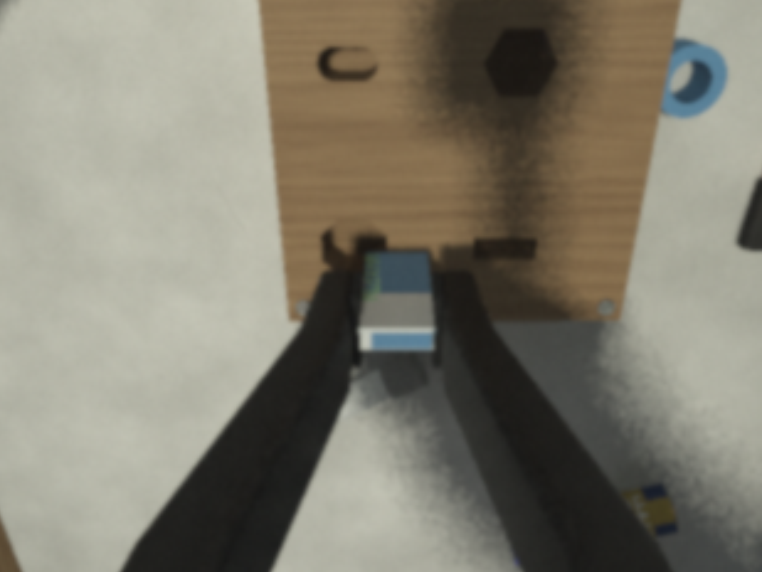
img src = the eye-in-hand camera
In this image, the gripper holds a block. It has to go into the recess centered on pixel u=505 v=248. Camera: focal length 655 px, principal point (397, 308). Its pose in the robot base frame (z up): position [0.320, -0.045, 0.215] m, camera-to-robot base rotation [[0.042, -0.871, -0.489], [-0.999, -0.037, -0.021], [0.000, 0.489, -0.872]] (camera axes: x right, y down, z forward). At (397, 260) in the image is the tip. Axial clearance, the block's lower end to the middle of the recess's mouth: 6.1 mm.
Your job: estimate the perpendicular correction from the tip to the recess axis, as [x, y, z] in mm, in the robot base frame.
[2.6, -32.7, 0.0]

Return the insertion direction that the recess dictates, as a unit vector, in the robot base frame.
[0.00, 0.00, -1.00]

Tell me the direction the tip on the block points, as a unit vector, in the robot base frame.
[0.00, 0.00, -1.00]

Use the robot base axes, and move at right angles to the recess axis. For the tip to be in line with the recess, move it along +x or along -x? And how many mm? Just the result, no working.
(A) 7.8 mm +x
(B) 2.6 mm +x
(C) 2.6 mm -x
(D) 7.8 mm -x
B

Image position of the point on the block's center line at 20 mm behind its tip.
(397, 292)

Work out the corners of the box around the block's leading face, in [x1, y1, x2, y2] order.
[369, 253, 425, 267]

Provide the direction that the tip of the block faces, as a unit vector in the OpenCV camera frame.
[0.00, -0.49, 0.87]

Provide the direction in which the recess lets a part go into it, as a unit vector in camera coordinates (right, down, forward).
[0.00, -0.49, 0.87]

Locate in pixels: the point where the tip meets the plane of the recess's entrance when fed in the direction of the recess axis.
(397, 252)

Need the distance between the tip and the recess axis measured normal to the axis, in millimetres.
32.8 mm
